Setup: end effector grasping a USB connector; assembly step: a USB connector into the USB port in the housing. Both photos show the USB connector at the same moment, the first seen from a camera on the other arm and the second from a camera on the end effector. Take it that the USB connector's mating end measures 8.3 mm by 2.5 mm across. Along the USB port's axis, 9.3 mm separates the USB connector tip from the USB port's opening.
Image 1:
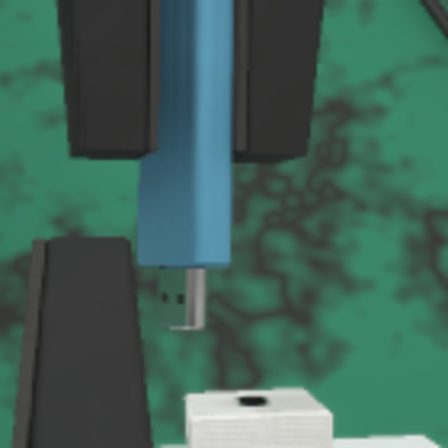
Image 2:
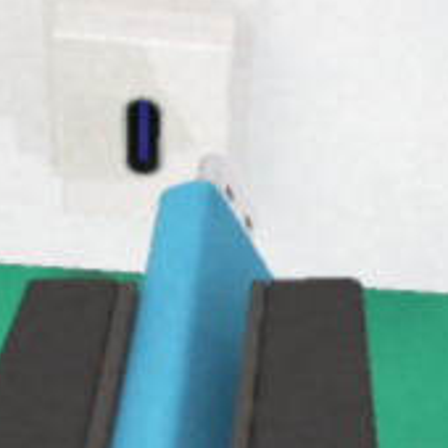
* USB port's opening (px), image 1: (252, 401)
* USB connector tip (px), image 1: (181, 327)
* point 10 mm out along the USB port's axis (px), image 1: (249, 316)
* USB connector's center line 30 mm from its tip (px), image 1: (185, 63)
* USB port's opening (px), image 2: (143, 137)
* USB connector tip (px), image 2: (229, 186)
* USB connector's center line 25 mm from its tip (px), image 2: (198, 405)
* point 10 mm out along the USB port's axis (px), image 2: (134, 210)
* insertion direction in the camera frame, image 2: [-0.06, -0.75, 0.66]
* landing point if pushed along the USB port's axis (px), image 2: (233, 119)
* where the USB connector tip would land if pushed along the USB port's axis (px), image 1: (184, 407)
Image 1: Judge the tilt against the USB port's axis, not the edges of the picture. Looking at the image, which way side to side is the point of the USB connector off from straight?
Left
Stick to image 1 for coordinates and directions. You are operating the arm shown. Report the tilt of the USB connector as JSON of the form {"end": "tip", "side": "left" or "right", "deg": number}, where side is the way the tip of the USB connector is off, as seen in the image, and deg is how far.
{"end": "tip", "side": "left", "deg": 3}
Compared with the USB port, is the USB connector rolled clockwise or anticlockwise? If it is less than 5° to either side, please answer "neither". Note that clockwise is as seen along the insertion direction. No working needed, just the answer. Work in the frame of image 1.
anticlockwise
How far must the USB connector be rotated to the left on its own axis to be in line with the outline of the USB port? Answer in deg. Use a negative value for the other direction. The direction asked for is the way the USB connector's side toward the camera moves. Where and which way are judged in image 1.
29
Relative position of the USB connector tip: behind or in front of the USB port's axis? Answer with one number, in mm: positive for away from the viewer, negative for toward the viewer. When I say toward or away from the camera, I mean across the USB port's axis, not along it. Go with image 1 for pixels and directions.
-3.4
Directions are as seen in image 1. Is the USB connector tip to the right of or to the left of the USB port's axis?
left
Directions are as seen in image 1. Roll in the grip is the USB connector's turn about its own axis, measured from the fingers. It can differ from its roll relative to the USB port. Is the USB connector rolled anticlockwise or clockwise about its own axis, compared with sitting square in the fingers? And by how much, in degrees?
anticlockwise, 20°
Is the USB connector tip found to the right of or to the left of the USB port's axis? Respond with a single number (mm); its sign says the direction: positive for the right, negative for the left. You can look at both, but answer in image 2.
8.0
